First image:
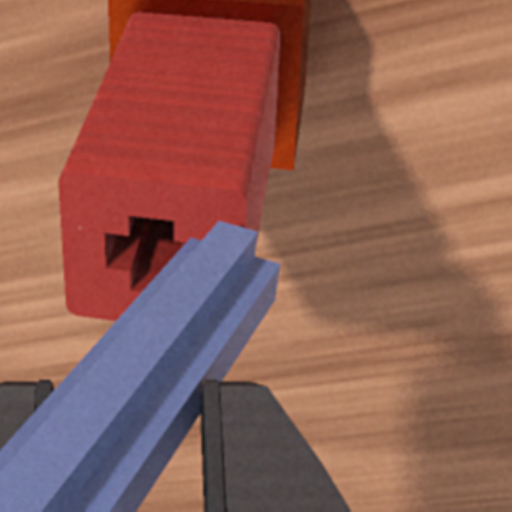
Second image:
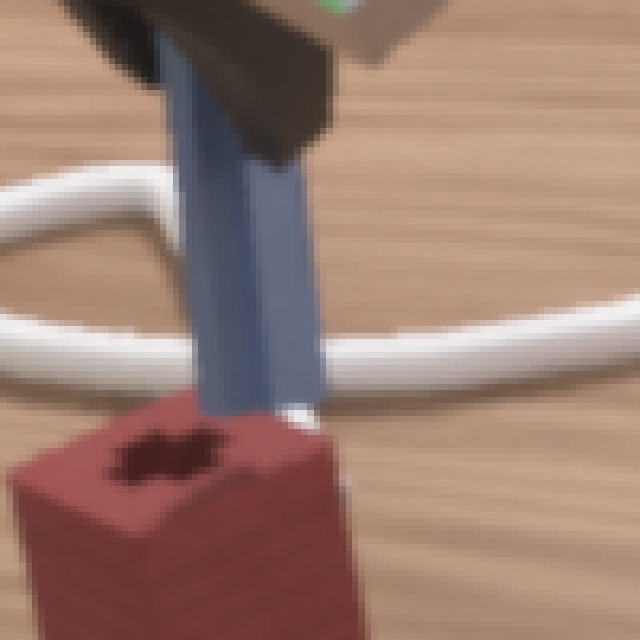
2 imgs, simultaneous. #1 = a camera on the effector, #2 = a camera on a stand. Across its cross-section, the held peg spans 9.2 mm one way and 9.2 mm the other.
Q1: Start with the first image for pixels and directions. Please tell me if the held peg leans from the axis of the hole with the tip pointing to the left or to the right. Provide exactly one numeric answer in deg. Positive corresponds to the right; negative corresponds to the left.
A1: 14
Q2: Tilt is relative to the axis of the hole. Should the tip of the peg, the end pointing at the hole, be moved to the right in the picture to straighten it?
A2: No
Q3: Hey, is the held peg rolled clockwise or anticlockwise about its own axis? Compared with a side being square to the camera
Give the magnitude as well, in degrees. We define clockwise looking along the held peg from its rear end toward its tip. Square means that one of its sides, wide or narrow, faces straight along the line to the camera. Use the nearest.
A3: anticlockwise, 26°
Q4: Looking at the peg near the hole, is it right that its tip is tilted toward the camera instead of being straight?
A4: No
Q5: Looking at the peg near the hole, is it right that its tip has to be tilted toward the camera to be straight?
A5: Yes
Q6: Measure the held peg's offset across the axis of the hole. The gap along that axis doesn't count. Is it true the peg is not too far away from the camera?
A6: Yes
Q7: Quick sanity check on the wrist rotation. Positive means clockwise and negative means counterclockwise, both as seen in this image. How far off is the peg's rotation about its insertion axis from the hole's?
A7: 3°
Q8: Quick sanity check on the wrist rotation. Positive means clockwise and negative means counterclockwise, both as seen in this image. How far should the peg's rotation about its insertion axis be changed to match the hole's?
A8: -3°
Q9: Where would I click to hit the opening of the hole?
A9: (151, 256)
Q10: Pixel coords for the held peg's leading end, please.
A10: (232, 268)
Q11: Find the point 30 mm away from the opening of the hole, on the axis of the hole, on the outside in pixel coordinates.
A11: (82, 491)
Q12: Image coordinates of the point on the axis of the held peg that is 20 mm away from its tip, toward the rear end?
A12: (152, 372)
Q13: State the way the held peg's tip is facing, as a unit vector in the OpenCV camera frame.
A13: [0.41, -0.25, 0.88]
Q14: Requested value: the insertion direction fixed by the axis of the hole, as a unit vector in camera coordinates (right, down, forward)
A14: [0.21, -0.48, 0.85]
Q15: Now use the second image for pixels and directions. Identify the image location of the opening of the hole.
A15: (168, 456)
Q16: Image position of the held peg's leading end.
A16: (265, 408)
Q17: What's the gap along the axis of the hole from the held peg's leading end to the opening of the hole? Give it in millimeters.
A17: 4.8 mm
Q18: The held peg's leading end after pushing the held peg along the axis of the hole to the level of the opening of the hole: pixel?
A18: (275, 466)
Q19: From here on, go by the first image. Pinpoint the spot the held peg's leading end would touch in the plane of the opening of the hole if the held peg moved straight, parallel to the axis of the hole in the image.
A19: (238, 237)
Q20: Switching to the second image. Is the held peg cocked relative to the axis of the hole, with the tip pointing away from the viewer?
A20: no
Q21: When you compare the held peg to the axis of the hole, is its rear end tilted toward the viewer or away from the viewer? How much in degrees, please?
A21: away, 17°
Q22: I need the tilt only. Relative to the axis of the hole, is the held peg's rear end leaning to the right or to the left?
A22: right
